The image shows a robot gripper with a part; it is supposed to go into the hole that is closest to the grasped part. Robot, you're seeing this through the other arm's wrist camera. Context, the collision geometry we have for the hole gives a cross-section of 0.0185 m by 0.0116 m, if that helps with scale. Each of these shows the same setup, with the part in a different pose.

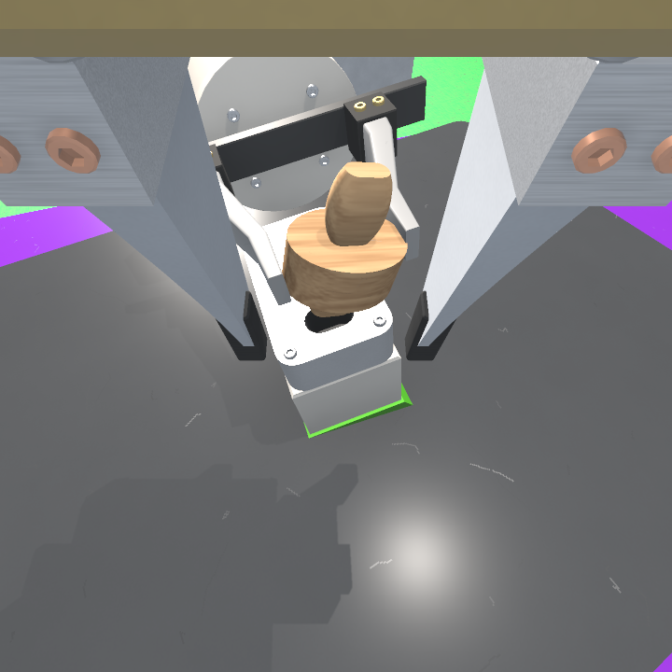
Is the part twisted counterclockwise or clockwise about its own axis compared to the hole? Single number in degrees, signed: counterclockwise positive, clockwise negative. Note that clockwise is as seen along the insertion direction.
-2

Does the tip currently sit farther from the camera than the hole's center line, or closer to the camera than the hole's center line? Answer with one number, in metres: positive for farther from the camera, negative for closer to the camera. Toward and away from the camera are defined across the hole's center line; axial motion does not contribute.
0.0015

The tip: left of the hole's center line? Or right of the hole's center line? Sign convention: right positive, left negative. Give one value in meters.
0.0010

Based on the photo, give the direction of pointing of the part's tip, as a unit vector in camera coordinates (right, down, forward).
[-0.19, 0.61, 0.77]

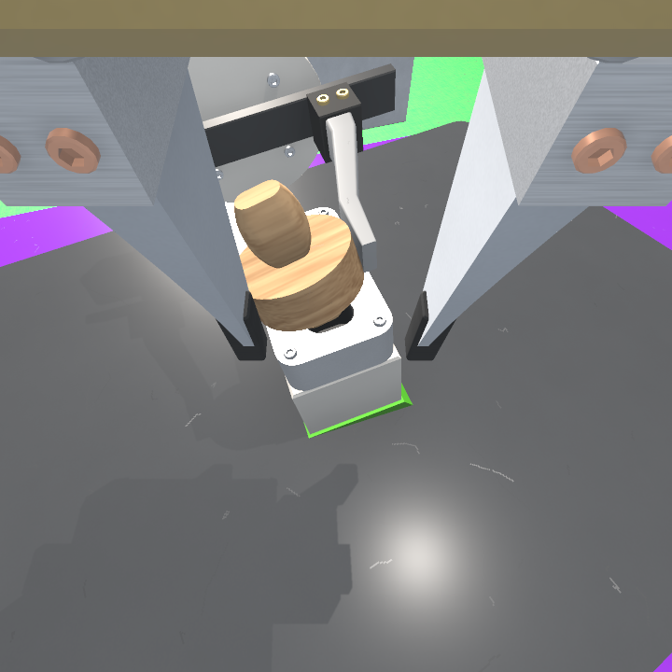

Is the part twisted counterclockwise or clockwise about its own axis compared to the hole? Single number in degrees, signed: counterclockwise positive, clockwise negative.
0

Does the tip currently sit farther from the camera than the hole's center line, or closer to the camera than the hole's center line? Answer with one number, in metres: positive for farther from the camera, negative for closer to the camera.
-0.0011

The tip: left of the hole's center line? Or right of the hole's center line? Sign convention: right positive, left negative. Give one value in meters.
-0.0022

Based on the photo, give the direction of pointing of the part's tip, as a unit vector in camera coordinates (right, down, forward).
[0.28, 0.51, 0.81]

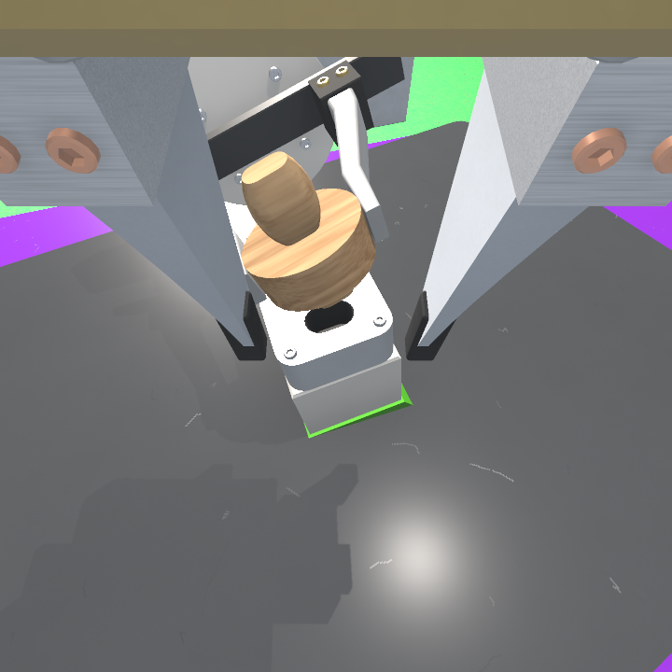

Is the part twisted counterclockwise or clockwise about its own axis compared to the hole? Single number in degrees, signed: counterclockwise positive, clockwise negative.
4

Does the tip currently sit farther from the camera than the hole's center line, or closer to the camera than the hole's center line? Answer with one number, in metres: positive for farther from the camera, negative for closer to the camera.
0.0025

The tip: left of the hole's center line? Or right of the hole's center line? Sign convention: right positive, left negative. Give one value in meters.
0.0038

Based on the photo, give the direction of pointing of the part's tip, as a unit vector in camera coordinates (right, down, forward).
[0.31, 0.48, 0.82]

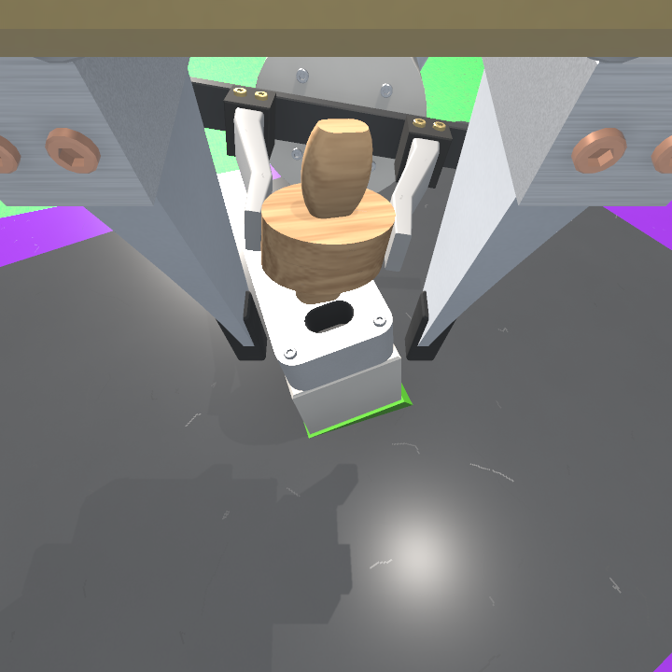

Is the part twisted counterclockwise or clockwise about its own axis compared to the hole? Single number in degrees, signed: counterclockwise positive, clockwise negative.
3

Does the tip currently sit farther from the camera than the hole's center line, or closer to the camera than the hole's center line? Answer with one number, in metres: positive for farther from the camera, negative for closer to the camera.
-0.0020

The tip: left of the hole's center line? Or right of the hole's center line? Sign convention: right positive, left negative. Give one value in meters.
-0.0019

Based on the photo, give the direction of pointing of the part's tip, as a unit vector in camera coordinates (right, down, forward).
[-0.14, 0.65, 0.75]

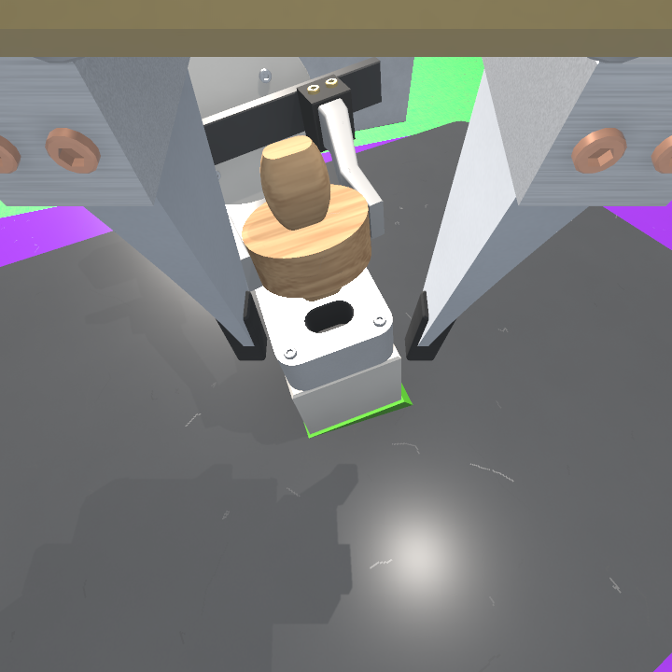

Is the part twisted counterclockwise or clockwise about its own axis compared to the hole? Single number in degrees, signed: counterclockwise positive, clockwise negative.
-1

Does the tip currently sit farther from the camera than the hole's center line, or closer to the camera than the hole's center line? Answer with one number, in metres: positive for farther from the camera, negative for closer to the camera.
0.0058

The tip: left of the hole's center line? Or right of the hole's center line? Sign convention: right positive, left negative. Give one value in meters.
-0.0003

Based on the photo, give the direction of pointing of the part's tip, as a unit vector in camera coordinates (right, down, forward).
[0.13, 0.55, 0.82]

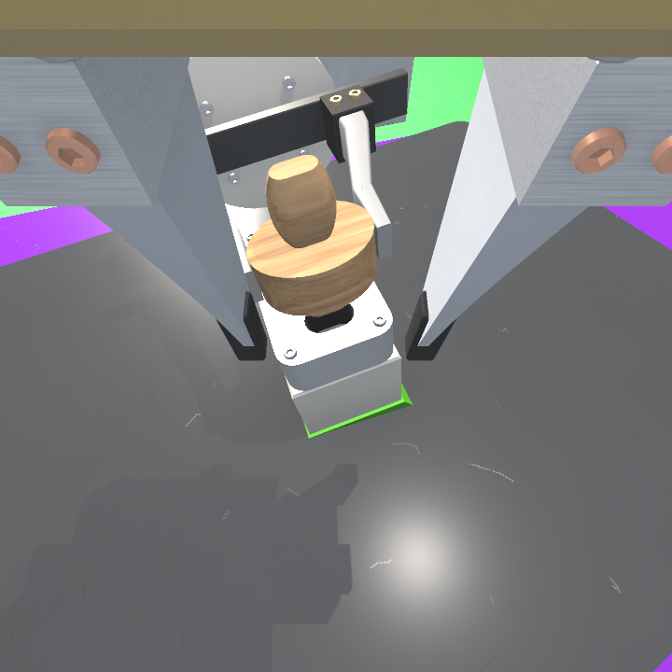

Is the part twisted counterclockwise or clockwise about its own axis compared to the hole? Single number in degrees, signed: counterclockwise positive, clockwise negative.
0

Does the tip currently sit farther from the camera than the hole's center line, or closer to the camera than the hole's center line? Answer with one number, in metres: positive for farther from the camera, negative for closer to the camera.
0.0000

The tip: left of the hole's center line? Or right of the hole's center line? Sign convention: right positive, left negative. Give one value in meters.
0.0000

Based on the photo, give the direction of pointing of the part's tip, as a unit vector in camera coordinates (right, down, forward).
[0.13, 0.55, 0.82]

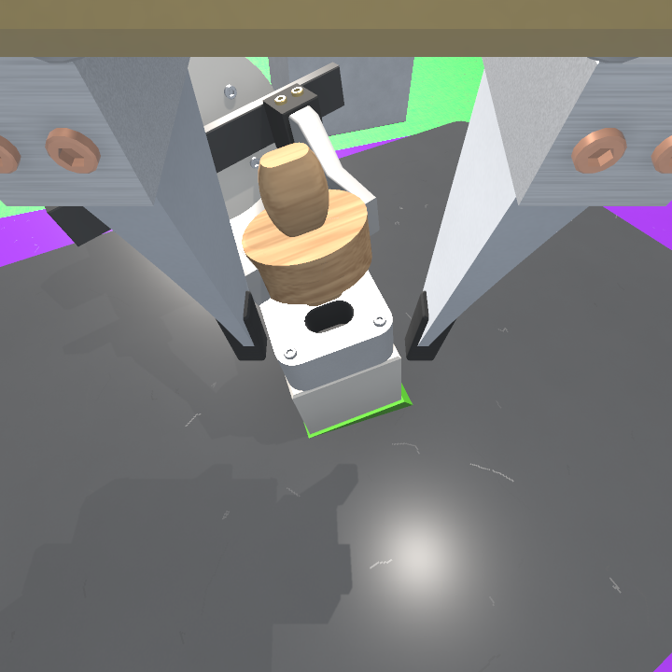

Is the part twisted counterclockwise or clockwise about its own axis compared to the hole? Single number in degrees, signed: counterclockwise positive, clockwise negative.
1

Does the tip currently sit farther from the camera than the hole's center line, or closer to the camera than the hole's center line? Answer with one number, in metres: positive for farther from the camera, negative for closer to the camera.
0.0041

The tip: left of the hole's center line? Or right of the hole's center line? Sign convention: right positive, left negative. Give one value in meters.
-0.0001

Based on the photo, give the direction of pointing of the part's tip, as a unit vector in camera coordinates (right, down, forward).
[0.15, 0.55, 0.82]

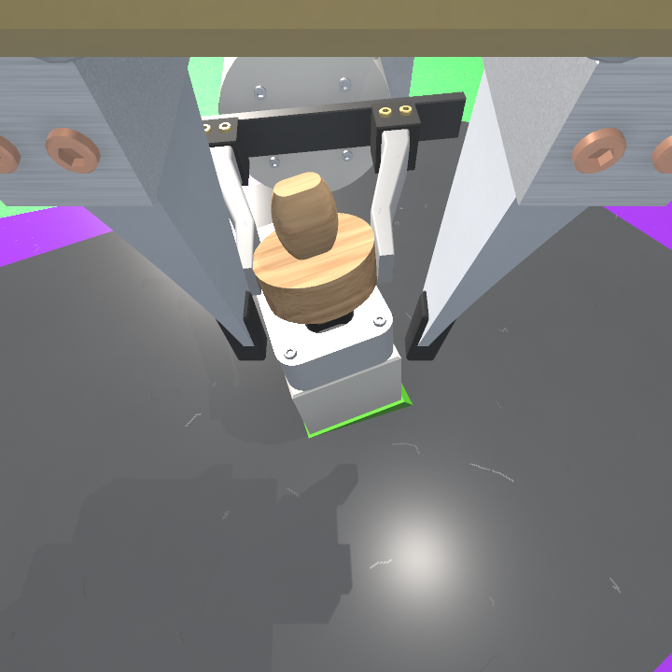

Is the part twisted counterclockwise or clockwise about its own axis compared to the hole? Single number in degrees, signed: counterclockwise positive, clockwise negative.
0

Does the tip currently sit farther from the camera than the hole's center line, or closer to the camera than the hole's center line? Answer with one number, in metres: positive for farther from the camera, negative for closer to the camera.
0.0010

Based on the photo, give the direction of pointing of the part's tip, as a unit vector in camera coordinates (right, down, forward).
[0.13, 0.55, 0.82]
